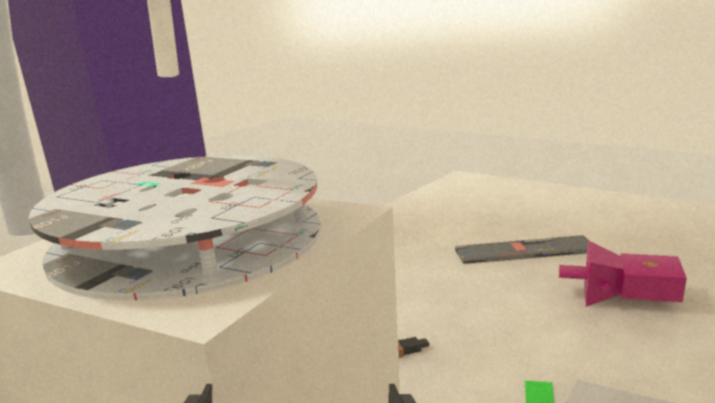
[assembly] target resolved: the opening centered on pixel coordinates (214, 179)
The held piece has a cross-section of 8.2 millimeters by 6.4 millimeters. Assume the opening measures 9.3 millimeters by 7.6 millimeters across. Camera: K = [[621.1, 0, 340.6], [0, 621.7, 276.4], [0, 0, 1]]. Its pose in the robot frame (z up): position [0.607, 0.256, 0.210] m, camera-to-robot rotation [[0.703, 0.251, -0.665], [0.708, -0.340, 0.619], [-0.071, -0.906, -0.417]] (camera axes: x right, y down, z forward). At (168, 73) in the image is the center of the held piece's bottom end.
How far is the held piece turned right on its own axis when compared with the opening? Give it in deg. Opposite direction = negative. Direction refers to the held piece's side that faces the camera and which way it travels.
4
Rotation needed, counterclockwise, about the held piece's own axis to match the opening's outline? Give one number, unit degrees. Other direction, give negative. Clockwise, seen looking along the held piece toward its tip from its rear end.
-4
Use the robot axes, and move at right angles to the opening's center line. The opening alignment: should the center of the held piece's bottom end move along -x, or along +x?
+x
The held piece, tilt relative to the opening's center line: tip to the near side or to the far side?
far side
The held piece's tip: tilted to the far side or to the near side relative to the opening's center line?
far side
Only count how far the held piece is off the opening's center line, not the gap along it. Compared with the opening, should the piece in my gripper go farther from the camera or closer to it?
It should go closer to the camera.
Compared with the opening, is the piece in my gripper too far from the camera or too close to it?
It's too far from the camera.
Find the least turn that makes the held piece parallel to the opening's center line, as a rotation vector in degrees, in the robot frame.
[-4, -11, 0]
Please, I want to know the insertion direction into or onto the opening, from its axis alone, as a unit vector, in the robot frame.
[0.00, 0.00, -1.00]
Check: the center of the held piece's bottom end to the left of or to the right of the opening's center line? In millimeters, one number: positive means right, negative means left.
-11
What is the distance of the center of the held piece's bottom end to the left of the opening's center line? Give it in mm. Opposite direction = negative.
11
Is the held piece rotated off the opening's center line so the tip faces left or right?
left
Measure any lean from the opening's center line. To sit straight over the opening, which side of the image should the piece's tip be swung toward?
Right
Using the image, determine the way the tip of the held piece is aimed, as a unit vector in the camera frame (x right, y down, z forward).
[-0.03, 0.82, 0.58]
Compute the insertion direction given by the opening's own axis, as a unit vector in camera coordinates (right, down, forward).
[0.07, 0.91, 0.42]
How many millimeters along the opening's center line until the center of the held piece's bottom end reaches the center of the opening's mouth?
42 mm
